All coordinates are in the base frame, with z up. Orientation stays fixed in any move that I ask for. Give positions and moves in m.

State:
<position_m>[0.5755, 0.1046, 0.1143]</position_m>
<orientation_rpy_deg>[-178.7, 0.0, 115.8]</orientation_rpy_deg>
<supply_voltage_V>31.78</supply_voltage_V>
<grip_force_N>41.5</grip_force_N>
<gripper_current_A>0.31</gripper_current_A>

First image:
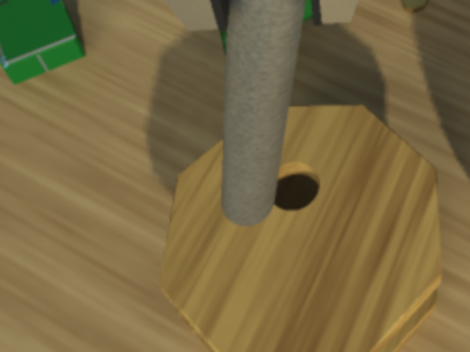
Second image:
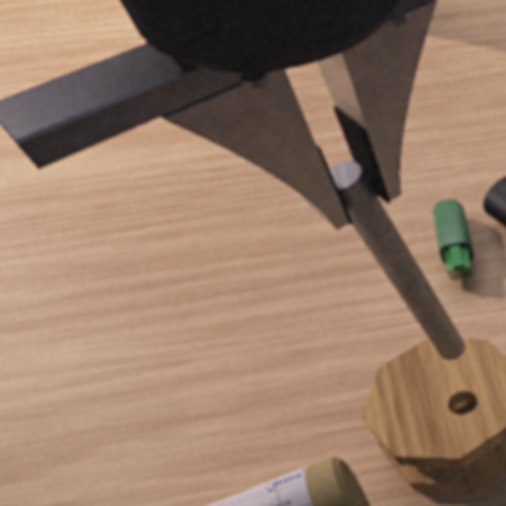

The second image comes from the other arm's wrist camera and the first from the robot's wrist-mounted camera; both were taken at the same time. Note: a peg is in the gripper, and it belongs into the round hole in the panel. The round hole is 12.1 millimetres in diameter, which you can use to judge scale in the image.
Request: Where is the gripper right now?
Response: [0.5755, 0.1046, 0.1143]
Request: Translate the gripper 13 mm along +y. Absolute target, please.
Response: [0.5755, 0.1176, 0.1143]
